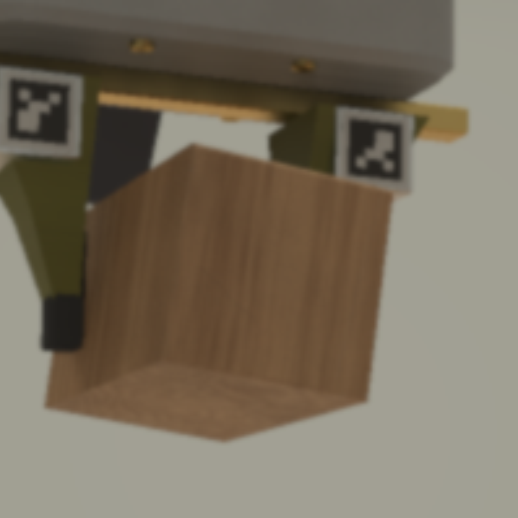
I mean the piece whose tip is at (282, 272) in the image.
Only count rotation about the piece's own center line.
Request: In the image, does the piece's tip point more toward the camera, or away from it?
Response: toward

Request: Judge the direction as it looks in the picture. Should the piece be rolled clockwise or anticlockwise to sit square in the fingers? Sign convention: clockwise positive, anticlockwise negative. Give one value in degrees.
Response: -7

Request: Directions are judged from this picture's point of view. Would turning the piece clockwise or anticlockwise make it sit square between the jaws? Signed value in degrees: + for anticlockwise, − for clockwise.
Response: 7

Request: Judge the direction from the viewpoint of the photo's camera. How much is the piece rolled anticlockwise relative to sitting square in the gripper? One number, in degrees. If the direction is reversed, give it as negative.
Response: -7

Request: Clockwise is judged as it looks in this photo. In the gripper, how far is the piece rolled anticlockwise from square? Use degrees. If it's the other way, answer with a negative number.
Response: -7
